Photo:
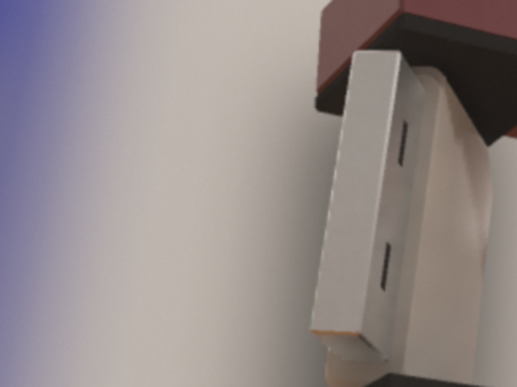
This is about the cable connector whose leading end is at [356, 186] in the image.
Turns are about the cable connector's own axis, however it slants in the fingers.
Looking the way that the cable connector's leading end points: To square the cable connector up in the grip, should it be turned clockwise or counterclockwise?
clockwise
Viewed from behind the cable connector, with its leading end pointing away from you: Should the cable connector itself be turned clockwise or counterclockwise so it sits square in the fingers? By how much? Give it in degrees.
clockwise, 6°
